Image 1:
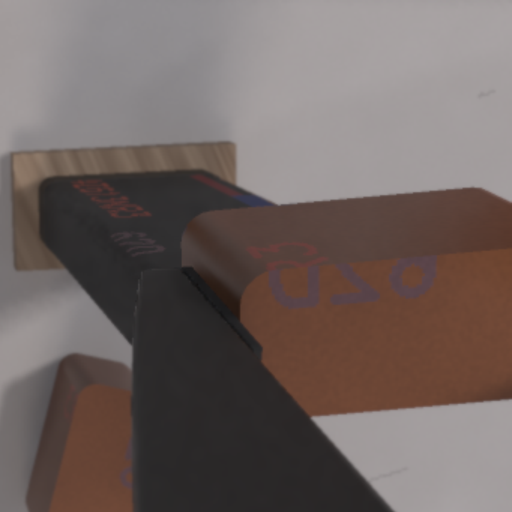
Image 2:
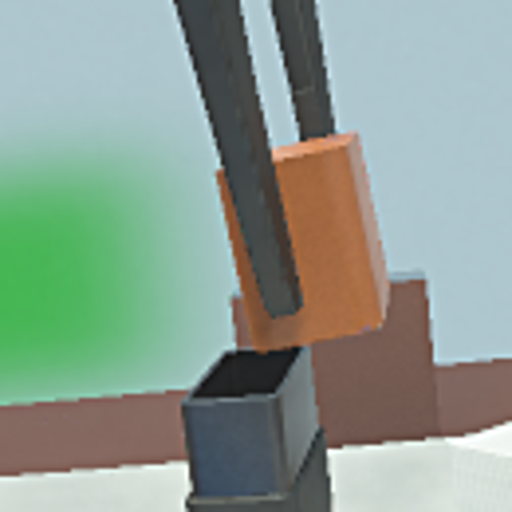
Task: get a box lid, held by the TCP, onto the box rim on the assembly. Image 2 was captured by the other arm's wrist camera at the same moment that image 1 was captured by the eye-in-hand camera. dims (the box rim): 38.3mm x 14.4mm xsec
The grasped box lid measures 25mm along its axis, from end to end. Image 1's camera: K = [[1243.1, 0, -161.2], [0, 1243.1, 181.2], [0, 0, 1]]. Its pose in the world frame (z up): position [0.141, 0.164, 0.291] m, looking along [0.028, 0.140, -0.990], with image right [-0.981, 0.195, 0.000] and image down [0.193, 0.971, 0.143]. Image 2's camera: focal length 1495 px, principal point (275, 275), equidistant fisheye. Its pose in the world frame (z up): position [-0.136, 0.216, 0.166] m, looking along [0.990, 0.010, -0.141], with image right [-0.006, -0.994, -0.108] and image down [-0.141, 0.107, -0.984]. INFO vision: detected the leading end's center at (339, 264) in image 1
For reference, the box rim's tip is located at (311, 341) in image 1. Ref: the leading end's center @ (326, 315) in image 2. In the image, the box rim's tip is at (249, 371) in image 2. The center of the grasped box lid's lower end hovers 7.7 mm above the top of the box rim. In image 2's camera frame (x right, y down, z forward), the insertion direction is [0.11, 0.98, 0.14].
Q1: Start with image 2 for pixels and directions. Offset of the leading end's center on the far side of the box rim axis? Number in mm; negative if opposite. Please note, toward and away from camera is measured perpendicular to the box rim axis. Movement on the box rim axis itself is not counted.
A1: -3
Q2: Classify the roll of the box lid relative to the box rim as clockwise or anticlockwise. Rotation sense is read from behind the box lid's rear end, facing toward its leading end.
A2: Anticlockwise
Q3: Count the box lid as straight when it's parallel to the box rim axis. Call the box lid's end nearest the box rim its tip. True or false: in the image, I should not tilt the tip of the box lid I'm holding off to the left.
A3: False
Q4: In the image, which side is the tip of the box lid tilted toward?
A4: Right
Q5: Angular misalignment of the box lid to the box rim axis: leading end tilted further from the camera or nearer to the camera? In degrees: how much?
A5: 1° nearer
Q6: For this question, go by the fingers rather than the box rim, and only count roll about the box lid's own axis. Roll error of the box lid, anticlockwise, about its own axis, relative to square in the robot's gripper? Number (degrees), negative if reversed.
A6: 5
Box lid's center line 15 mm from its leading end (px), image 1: (388, 302)
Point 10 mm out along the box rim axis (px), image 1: (339, 361)
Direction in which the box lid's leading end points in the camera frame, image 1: [0.00, -0.24, 0.97]
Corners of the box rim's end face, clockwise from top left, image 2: (224, 349), (311, 342), (278, 398), (177, 405)
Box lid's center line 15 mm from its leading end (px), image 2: (306, 217)
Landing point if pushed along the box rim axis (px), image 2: (332, 366)
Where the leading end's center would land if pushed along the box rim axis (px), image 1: (318, 253)
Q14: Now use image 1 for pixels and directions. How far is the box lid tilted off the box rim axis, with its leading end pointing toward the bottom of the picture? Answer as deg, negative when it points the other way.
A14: -6
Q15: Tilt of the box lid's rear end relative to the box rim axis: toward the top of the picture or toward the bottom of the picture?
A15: Down
